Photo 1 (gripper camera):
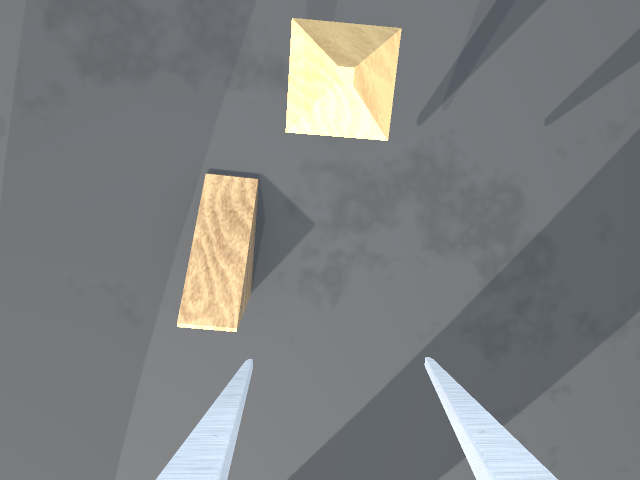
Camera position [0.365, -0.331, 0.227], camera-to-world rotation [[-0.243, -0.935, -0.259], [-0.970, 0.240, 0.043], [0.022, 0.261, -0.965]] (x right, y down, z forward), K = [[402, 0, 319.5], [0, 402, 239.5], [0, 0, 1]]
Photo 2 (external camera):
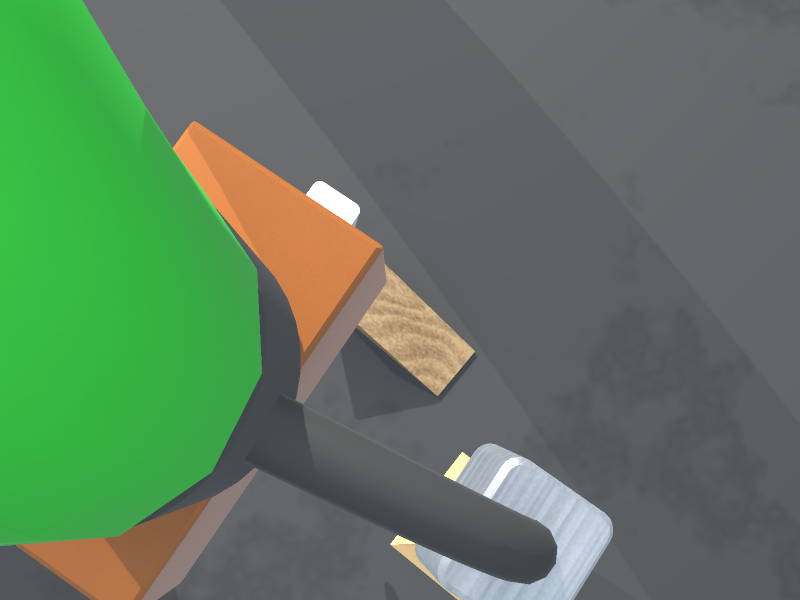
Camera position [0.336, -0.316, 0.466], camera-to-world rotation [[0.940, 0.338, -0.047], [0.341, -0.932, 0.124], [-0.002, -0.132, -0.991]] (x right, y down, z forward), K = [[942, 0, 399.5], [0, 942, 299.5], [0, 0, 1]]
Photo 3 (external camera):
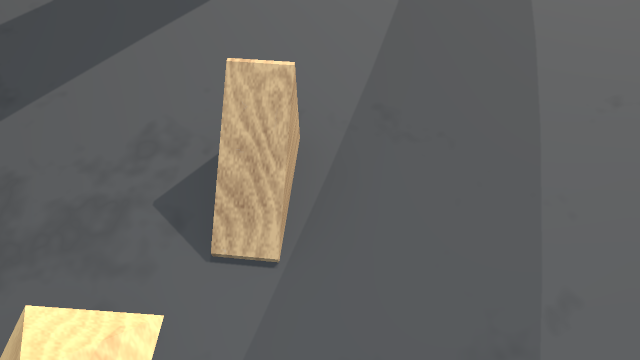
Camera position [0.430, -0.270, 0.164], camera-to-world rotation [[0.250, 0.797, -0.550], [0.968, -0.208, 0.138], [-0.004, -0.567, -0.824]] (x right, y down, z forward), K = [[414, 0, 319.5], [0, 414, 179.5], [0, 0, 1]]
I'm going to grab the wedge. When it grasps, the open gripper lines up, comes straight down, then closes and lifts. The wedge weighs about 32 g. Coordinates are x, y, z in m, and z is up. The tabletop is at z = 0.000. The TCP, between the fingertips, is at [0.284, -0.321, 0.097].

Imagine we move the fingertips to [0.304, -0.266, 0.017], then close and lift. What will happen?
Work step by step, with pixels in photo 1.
Open fingertips: [164, 272] and [279, 271]
Their height above the table: 0.017 m
Way in: clear.
The fingers overlap it by 0.023 m from their tips.
Width at the pads: 0.029 m
Once gripped, the pads press on it about 5° from head-on.
Weight: about 32 g
Center of mass: [223, 261], 0.006 m horizontally from the middle of where it's gripped
The pads can hold that.
Answer: It's held firmly, and lifts cleanly.
